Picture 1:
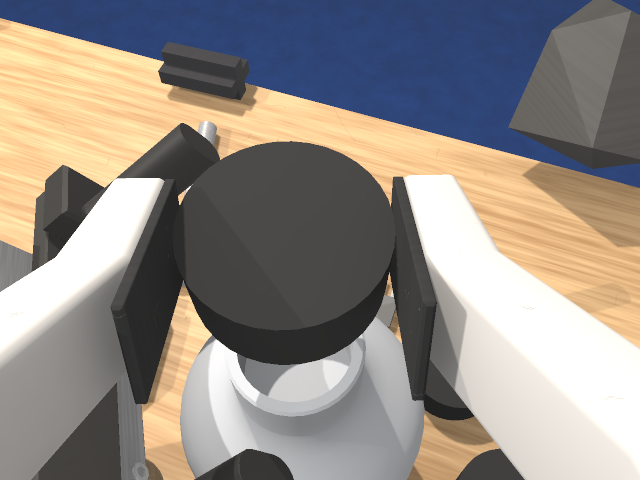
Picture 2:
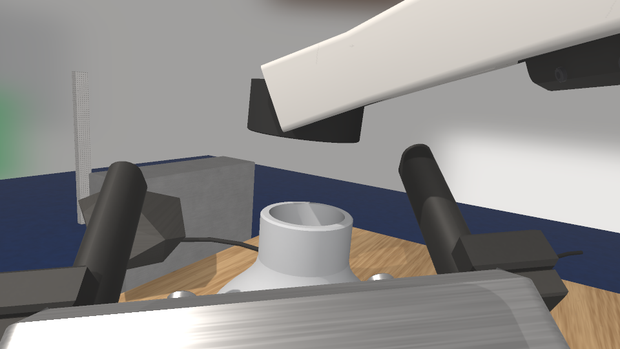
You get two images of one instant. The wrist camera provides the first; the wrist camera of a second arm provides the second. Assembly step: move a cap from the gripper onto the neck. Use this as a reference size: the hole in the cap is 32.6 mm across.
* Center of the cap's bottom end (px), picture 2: [303, 134]
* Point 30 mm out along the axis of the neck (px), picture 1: [286, 276]
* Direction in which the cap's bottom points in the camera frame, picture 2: [-0.12, 0.98, 0.19]

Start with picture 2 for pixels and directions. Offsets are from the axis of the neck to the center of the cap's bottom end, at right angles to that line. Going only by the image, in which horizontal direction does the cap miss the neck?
Leftward

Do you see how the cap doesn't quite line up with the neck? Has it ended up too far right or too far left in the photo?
It's ended up too far left.
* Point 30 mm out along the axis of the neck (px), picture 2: [313, 124]
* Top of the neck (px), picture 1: [294, 344]
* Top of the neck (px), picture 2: [307, 213]

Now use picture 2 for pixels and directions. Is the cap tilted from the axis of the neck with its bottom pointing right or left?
Left

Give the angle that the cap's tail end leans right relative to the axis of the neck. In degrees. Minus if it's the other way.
+2
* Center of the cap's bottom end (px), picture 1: [288, 271]
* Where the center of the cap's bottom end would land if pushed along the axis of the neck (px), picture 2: [297, 212]
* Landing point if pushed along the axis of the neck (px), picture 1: [295, 331]
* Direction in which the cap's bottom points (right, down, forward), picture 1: [0.00, 0.52, 0.86]

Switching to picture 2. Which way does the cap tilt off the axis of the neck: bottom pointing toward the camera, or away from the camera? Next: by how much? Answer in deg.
0 degrees

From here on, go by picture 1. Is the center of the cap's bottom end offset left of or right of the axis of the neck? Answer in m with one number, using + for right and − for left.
+0.0005

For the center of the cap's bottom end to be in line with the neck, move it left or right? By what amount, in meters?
Left, 0.0005 m
